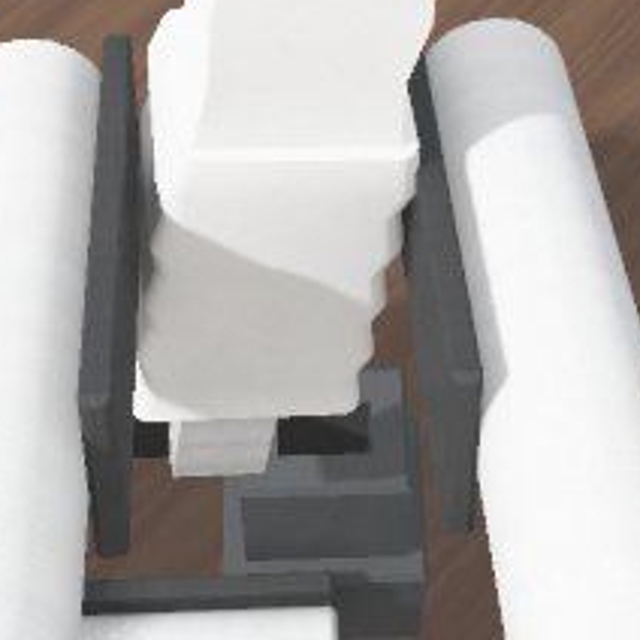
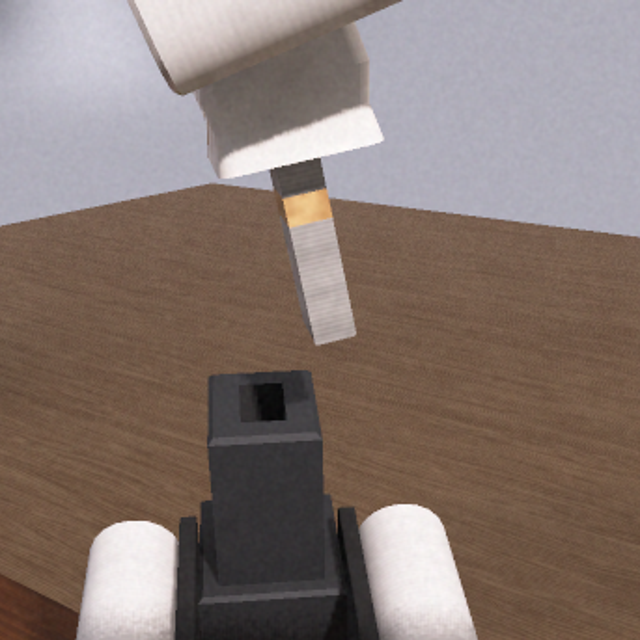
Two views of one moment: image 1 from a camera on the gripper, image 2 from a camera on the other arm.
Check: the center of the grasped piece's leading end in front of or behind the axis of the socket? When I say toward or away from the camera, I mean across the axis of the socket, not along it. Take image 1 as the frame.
In front
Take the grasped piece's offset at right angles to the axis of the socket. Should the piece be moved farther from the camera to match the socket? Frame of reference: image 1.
Yes
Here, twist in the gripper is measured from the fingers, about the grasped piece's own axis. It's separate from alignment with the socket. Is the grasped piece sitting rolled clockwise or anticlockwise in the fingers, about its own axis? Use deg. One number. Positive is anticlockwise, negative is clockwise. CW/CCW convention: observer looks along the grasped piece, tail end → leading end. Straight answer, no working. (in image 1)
3
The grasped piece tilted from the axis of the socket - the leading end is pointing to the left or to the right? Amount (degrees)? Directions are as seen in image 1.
9° left
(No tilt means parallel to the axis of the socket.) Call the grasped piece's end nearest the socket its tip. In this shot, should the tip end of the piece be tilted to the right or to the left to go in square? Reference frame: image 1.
It should be tilted to the right.
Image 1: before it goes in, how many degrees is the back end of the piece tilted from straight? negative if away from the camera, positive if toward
-10°
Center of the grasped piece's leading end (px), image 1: x=216, y=454
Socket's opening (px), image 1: x=325, y=428
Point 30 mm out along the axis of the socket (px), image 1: x=329, y=188
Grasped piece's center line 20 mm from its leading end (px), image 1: x=259, y=229
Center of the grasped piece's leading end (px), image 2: x=329, y=330
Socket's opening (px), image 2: x=262, y=402
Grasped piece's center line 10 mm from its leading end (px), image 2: x=295, y=172
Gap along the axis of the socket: 8.2 mm
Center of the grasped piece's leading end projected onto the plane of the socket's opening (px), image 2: x=331, y=441
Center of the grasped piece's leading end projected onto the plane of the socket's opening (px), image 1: x=222, y=504
